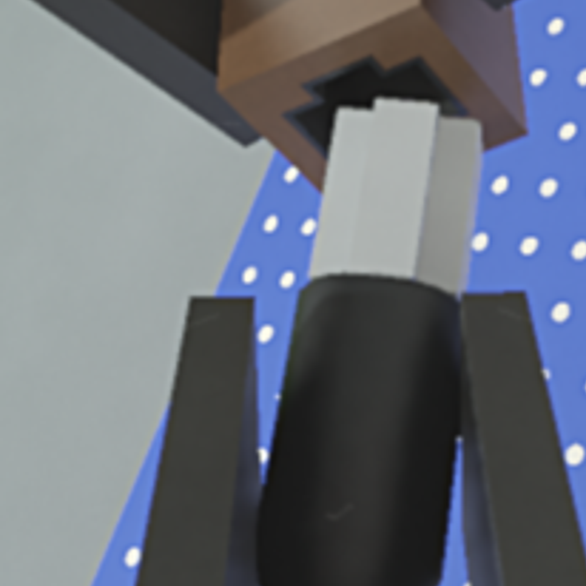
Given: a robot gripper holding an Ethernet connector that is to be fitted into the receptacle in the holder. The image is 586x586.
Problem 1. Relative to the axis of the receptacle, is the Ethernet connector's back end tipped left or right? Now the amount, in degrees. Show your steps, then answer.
Tip at [411, 131]
30 mm back along its center line: [356, 499]
If it were straight, that would be at [429, 463]
The difference has a component of 74.9 px left
At about 14.08 px/mm, that's 74.9 / 14.08 = 5.3 mm
Its back end leans asin(5.3 / 30) = 10° that way, so its tip points right
=> 10° left
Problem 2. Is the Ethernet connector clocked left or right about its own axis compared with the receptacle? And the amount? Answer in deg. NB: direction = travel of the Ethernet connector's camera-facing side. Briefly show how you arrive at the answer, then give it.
Across its tip, its midline runs from [343, 125] to [481, 138]
Matched to the receptacle, that would run from [353, 140] to [472, 122]
So it's rolled about 27° right
=> 27° right
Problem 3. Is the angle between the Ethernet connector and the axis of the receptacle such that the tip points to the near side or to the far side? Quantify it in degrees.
13° to the near side
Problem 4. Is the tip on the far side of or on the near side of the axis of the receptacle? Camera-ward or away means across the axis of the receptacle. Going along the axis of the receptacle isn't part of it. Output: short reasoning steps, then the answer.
Tip at [411, 131], receptacle at [375, 113]
Gap along the axis ≈ 2.9 mm
Pushed straight in, it lands at [410, 105]
Its miss has a component of 7.0 px to the near side
Scale that way ≈ 7.88 px/mm
Offset = 7.0 / 7.88 = 0.9 mm
=> Near side
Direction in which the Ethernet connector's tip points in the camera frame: [0.16, -0.81, 0.57]
